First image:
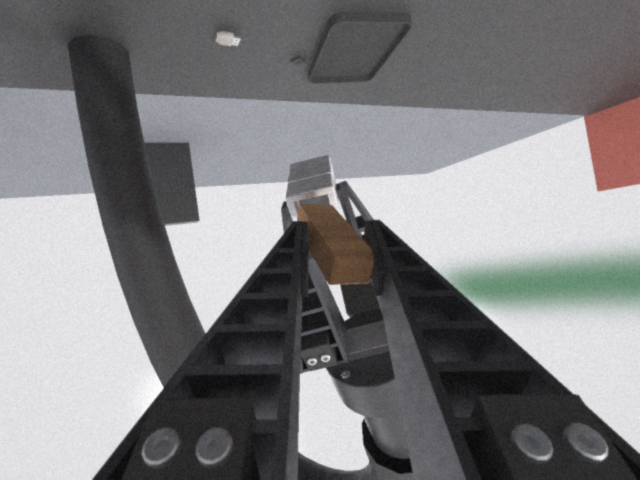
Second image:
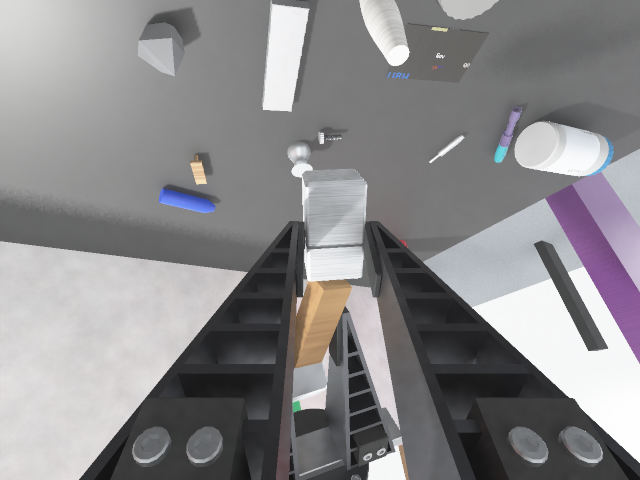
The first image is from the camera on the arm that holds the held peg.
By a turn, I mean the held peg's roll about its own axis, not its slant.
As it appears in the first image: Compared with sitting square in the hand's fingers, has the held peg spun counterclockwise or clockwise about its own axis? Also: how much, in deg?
Clockwise, 10°
